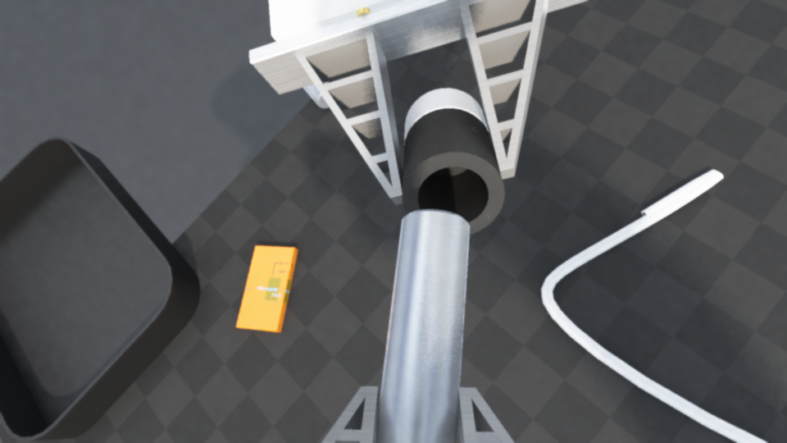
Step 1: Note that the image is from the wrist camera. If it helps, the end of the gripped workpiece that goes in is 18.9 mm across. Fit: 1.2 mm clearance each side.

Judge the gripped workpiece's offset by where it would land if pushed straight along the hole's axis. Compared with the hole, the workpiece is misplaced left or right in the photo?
Left

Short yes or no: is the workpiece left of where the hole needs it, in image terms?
Yes

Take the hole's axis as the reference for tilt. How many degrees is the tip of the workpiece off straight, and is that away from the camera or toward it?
31°, toward the camera

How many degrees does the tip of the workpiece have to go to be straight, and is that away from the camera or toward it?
31°, away from the camera

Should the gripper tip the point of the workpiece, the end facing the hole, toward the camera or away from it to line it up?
Away from it

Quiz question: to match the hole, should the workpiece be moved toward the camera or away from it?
Away from it

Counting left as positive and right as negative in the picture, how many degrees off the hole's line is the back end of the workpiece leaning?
9°

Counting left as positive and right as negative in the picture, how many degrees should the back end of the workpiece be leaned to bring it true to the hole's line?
-9°
